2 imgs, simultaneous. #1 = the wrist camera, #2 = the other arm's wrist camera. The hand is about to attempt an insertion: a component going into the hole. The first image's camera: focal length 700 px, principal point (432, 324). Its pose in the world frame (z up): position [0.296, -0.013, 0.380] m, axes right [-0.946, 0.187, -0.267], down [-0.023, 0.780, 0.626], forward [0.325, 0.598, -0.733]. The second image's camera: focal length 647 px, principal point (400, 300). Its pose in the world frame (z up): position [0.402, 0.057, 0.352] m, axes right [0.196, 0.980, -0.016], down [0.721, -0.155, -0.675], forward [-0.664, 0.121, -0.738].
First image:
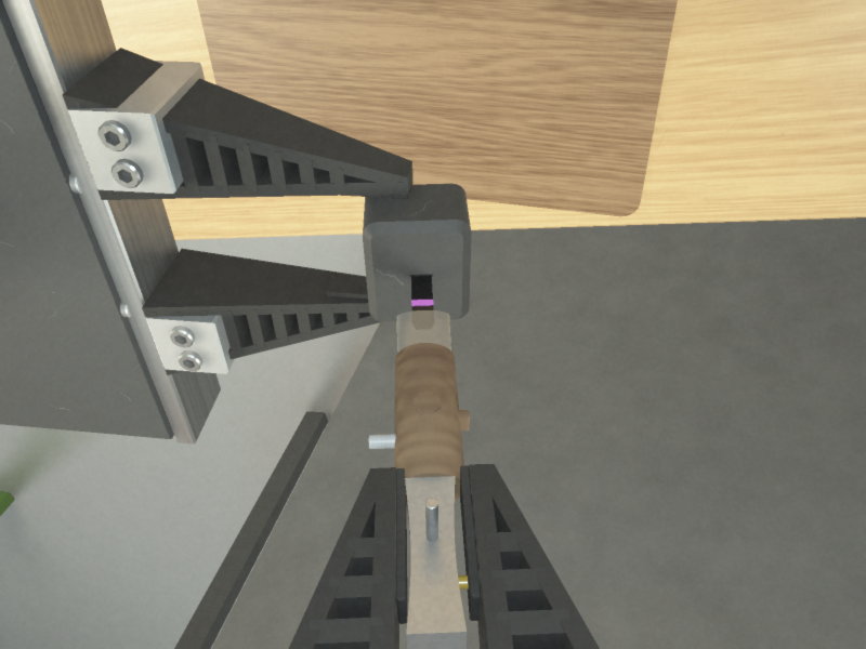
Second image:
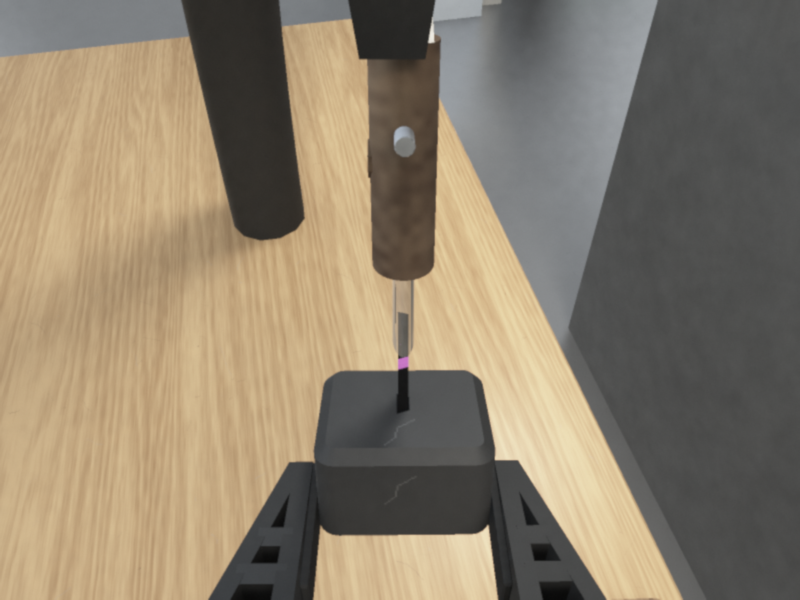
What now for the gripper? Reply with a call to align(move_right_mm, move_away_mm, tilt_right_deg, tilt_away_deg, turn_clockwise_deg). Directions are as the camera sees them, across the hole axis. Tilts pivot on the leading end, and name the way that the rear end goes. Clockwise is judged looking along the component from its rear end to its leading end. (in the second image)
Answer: align(0.0, 0.0, 0, 0, 0)
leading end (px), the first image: (421, 278)
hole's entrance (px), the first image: (421, 278)
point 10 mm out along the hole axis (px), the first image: (422, 308)
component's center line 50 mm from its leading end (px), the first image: (429, 474)
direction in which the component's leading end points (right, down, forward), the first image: [-0.04, -0.66, 0.75]
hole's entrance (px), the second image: (403, 403)
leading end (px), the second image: (403, 402)
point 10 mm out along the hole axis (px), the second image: (403, 349)
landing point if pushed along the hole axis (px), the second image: (403, 403)
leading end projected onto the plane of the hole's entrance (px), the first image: (421, 278)
